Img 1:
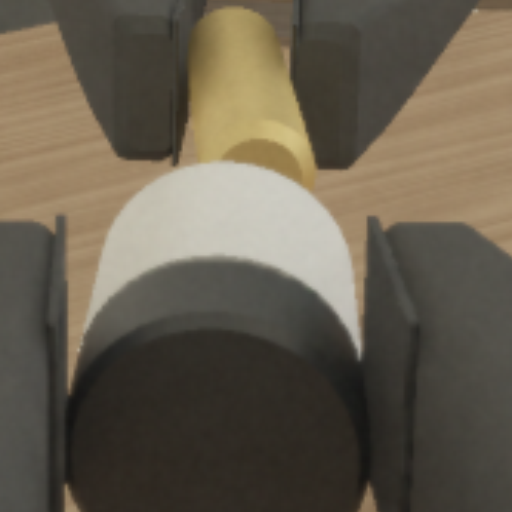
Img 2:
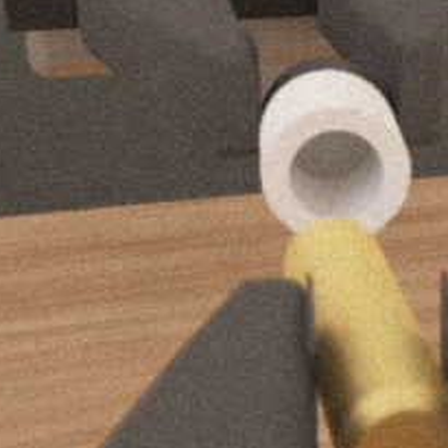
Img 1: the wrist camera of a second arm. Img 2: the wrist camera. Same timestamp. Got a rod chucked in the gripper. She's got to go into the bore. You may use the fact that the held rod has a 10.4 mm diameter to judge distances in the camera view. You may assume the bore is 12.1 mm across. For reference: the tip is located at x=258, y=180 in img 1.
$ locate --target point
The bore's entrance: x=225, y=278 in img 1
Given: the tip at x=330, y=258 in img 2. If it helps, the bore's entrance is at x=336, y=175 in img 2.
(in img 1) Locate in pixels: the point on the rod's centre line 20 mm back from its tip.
x=243, y=103
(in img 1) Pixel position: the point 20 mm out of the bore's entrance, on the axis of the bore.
x=232, y=177
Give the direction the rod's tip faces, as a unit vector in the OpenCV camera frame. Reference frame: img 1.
[-0.01, 0.24, -0.97]
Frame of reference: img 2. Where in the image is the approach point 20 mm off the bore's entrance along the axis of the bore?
x=349, y=236
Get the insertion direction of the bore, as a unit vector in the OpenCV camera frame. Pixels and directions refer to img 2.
[-0.03, -0.23, 0.97]
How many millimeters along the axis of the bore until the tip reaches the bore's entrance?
23 mm
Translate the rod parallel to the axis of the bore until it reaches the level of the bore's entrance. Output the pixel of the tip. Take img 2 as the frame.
x=318, y=185
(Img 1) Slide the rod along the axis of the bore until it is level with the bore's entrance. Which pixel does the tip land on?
x=255, y=294
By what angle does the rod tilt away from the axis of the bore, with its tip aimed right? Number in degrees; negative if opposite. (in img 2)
-5
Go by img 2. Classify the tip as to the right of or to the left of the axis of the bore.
Left
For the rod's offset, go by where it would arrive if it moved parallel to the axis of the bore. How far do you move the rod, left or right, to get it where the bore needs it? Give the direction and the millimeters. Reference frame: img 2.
2 mm right
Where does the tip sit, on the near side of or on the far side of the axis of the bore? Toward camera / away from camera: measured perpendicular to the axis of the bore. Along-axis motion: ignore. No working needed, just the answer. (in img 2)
Far side
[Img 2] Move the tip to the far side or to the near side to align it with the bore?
Near side
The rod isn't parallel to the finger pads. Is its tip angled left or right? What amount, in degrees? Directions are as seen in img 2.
7° left
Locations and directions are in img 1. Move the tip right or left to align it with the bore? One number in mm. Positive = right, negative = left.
-2
